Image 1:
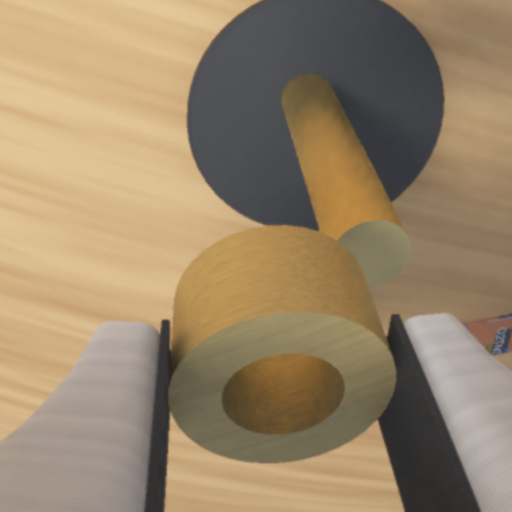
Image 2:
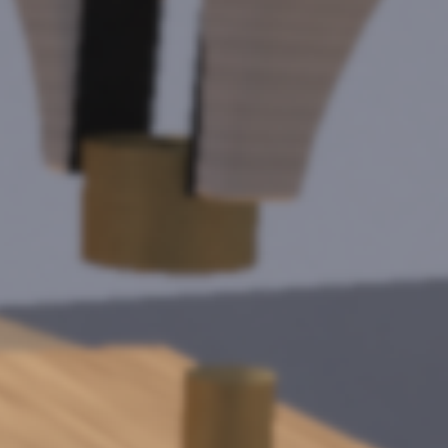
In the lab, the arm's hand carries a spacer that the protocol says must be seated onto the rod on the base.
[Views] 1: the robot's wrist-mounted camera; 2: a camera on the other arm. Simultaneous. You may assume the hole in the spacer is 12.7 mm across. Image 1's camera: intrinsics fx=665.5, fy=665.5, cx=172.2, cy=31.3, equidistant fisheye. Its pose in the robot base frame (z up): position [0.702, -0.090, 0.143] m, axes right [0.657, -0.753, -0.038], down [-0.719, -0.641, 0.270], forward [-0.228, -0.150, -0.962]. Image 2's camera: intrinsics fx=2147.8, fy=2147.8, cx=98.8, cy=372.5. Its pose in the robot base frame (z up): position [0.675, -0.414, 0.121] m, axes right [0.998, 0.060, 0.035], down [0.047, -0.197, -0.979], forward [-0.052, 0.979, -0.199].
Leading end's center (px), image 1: [270, 304]
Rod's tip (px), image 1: [370, 255]
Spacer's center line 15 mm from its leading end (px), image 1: [282, 391]
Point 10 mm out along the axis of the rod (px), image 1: [386, 298]
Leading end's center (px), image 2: [167, 261]
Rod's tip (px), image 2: [230, 373]
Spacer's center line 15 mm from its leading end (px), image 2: [172, 148]
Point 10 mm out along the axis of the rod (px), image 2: [234, 296]
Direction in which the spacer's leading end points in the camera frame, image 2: [-0.04, 0.98, 0.20]
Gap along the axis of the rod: 0.0123 m
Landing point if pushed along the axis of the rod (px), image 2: [164, 352]
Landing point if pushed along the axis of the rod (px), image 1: [263, 248]
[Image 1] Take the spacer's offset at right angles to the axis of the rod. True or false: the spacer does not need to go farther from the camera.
False
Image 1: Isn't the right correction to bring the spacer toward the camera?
No
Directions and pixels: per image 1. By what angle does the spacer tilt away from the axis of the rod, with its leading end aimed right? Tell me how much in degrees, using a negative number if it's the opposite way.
0
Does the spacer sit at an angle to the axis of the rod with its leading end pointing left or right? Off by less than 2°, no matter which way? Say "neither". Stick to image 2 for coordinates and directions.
neither
